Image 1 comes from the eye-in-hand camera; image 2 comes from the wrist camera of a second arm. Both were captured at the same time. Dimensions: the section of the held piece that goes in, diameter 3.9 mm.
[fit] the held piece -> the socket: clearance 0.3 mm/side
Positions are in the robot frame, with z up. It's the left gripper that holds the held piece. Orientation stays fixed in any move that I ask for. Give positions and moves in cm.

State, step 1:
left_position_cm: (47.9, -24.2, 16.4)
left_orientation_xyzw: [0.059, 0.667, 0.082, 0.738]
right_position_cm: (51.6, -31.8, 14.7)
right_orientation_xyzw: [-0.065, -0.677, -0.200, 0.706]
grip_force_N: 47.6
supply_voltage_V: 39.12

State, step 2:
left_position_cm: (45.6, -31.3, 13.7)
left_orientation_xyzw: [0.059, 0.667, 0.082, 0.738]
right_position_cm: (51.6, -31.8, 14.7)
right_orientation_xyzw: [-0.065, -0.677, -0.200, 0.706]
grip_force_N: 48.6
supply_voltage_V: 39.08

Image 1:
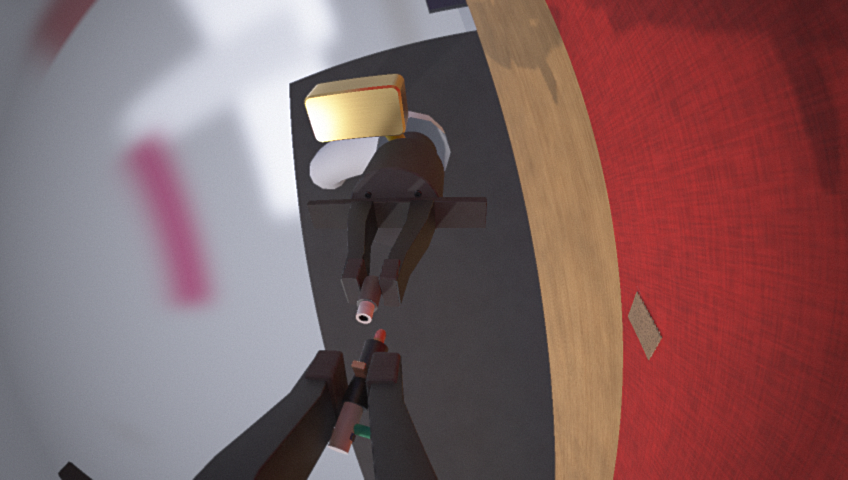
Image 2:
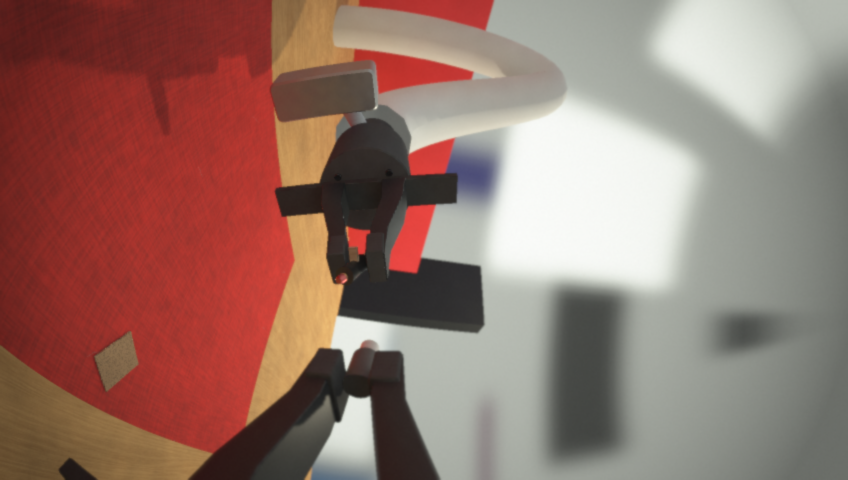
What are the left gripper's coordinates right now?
(45.6, -31.3, 13.7)

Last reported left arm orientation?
[0.059, 0.667, 0.082, 0.738]
